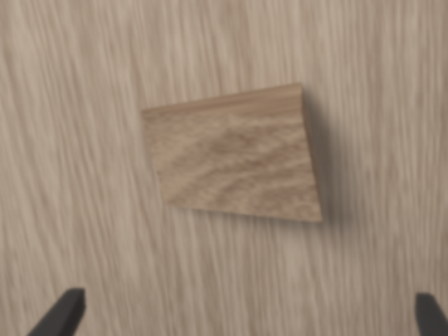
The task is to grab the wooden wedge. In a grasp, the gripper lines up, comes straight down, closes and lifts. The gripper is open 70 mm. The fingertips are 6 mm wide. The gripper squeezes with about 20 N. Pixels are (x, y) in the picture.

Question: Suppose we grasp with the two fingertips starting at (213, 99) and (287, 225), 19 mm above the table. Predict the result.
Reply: It's held firmly, and lifts cleanly.
